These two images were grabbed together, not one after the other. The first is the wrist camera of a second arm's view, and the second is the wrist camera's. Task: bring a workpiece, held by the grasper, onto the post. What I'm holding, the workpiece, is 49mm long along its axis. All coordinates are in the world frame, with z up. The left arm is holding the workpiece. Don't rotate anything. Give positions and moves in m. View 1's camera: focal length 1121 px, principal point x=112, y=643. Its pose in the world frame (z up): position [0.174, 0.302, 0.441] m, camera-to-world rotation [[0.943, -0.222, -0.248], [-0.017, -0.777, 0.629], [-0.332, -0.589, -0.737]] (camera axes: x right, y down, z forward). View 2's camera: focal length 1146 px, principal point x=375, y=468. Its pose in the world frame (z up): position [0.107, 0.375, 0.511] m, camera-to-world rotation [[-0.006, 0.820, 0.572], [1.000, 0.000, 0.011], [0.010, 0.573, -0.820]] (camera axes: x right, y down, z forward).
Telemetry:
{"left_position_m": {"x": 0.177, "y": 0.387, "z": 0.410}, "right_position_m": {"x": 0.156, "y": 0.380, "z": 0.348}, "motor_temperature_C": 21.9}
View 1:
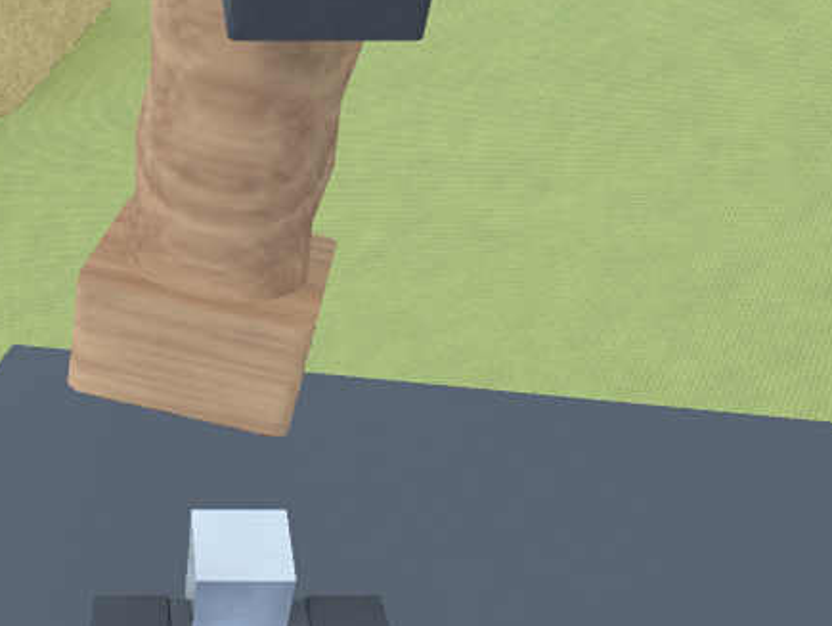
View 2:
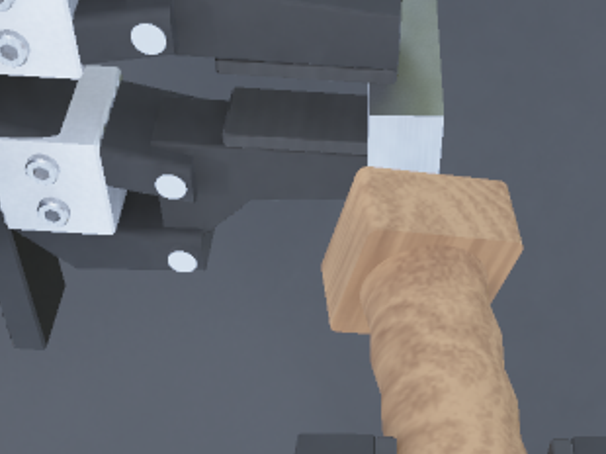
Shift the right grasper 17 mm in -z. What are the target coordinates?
{"x": 0.156, "y": 0.380, "z": 0.331}
